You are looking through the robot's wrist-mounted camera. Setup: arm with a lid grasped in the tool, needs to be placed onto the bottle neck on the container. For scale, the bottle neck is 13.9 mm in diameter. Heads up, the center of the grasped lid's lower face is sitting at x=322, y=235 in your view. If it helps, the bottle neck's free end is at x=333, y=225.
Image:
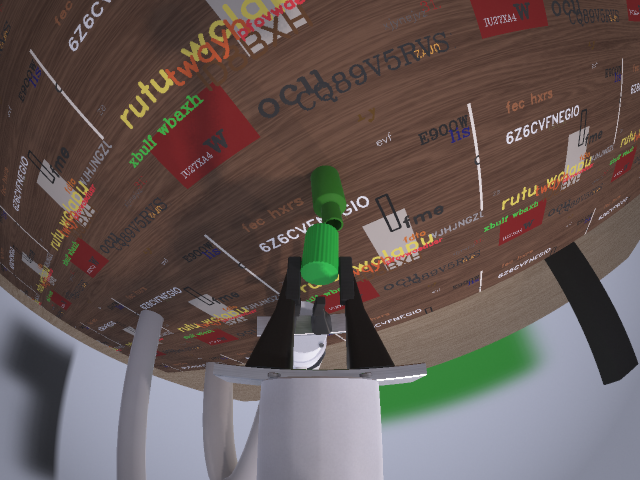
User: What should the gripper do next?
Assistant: Tilt the lid's rear end 7° right and 3° away from the camera, pivoting on its leading end. Move the lid 8.1 mm right and 5.2 mm away from the camera. Then guide it straight on.
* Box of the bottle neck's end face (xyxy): [323, 217, 343, 232]
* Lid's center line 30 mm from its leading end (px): x=319, y=273
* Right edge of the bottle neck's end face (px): x=343, y=224
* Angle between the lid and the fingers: 7°
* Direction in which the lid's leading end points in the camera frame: [0.05, -0.69, 0.72]
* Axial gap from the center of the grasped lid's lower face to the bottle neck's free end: 13.2 mm
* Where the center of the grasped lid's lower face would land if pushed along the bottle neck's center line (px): x=320, y=221
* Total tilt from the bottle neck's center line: 8°
